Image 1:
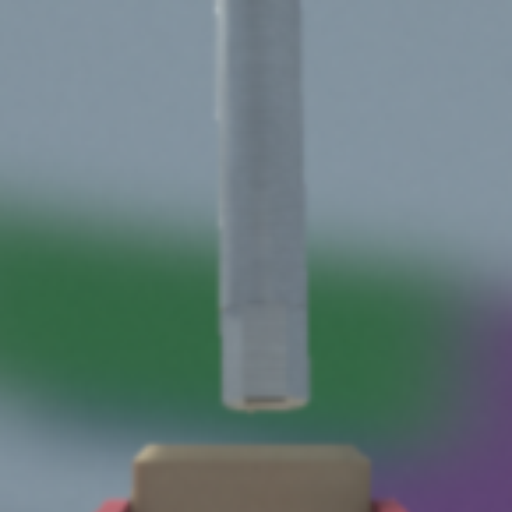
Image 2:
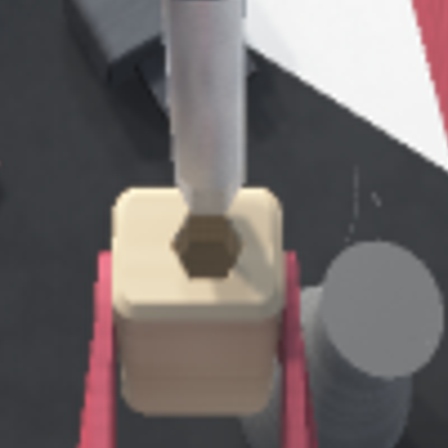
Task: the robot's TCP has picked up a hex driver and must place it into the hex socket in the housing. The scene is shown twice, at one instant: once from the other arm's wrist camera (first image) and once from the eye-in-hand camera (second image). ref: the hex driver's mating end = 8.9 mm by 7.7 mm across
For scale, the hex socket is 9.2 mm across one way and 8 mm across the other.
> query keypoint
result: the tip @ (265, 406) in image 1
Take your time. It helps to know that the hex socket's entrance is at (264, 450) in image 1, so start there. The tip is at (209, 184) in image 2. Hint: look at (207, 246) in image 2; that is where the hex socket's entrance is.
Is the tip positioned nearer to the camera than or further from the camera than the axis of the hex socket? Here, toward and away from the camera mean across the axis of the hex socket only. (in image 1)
Further
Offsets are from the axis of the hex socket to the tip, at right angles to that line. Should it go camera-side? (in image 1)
Yes.
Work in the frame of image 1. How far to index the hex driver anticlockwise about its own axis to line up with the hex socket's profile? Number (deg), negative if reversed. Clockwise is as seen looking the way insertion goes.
2.3
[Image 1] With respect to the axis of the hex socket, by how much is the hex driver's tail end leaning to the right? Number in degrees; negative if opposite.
-1.1
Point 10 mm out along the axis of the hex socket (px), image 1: (264, 348)
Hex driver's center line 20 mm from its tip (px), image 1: (262, 214)
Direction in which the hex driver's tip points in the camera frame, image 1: [0.02, 1.00, -0.05]
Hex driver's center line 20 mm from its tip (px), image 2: (207, 122)
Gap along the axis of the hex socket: 4.9 mm
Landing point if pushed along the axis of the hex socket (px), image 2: (208, 198)
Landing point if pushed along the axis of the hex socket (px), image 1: (265, 454)
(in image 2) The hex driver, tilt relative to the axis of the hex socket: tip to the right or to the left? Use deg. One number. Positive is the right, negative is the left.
1.1
